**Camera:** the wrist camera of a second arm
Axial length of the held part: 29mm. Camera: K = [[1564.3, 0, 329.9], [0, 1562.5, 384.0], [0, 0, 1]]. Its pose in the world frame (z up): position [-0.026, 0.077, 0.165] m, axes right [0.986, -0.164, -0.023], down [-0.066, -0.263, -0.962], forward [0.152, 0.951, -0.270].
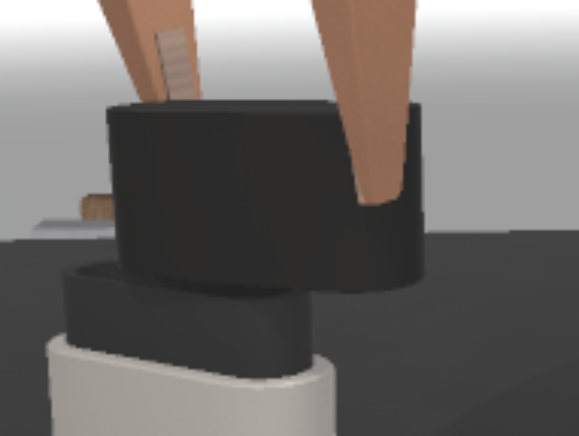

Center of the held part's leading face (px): (266, 272)
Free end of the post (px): (181, 278)
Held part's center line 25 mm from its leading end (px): (259, 128)
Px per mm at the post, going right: 5.5
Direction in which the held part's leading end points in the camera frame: [0.04, 0.97, 0.26]
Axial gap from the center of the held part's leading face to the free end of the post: 3 mm
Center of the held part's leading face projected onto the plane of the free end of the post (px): (267, 290)
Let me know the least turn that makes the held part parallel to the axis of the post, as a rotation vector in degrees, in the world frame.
[1, 1, 0]
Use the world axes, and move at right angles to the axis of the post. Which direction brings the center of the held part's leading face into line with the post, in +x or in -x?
-x
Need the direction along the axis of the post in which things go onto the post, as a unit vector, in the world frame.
[0.00, 0.00, -1.00]
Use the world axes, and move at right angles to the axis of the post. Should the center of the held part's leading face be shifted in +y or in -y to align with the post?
+y
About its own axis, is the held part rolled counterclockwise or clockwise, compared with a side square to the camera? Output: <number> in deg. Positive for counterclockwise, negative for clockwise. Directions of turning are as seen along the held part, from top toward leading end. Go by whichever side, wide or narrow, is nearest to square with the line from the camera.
-35
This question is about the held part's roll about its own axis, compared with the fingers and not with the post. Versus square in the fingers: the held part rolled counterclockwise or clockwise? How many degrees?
Counterclockwise, 23 degrees
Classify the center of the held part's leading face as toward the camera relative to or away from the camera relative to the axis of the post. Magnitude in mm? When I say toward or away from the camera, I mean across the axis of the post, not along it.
Can't tell exactly from this view: somewhere between 15 mm toward and 3 mm toward. A closer look or another angle would help.
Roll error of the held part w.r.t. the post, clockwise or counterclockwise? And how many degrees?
Counterclockwise, 5 degrees
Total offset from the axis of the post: 20 mm
